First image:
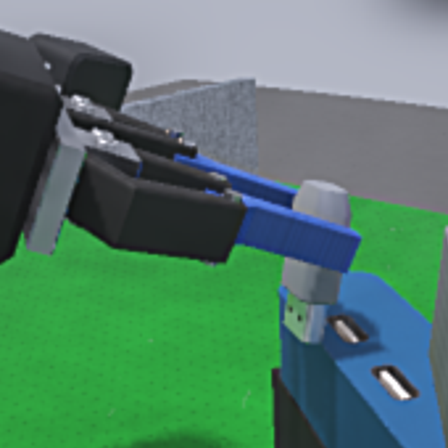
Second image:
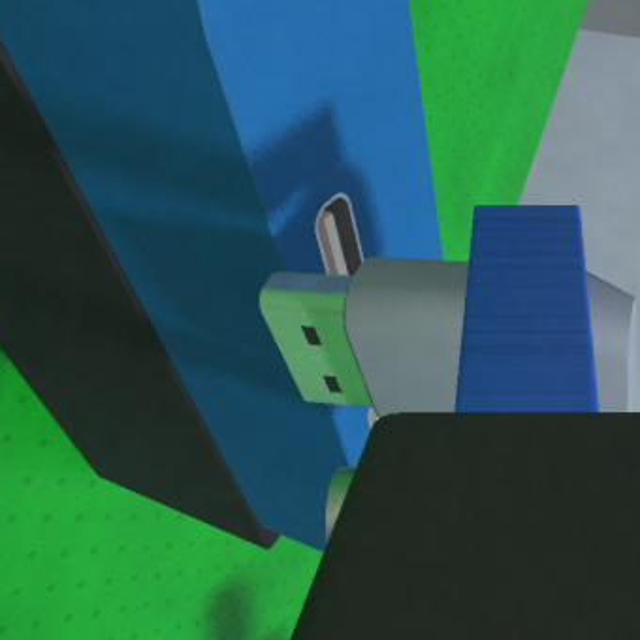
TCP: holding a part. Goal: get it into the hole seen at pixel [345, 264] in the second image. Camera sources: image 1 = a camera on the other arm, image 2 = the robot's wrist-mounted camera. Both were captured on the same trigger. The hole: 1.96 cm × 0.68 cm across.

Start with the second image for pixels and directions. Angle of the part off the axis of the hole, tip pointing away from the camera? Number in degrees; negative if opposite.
-5
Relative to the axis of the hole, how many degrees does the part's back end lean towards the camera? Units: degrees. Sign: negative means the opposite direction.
-5
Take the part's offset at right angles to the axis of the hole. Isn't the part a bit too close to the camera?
Yes
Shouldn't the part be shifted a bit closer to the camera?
No
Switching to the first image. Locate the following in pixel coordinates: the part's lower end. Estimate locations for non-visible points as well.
(302, 332)
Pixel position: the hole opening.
(347, 328)
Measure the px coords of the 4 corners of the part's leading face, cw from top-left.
(281, 322), (301, 323), (323, 344), (302, 343)
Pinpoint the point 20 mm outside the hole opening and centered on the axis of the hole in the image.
(346, 263)
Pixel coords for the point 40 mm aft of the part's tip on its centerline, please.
(324, 194)
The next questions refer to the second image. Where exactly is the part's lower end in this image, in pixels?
(292, 339)
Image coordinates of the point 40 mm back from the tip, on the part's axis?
(610, 365)
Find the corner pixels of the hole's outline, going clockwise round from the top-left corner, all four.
(314, 217), (344, 190), (371, 304), (345, 332)
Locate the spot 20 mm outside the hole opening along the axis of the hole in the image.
(475, 300)
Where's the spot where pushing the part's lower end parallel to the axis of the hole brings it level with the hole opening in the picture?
(284, 336)
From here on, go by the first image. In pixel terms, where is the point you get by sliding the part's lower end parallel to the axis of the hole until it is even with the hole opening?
(302, 336)
